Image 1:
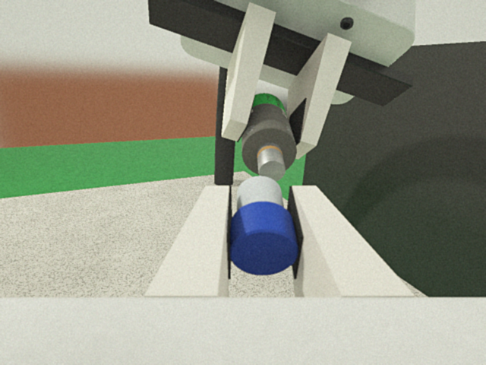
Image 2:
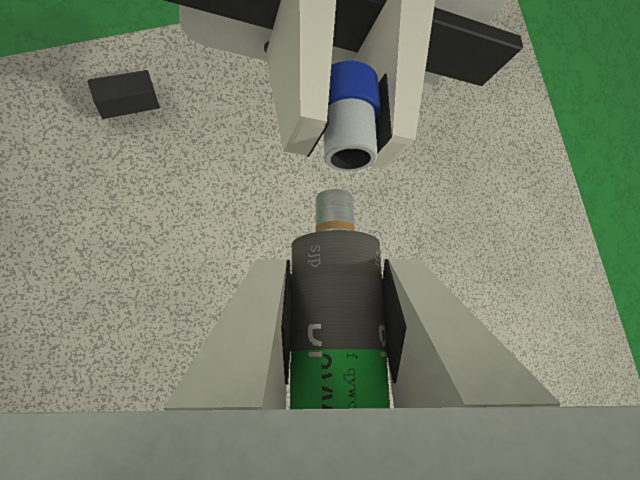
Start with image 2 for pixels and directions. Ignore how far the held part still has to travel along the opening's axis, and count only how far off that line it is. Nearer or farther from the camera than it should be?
nearer

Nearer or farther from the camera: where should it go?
farther

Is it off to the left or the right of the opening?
left

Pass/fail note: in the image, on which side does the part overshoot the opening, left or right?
Left

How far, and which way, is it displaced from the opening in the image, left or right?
4.4 mm left
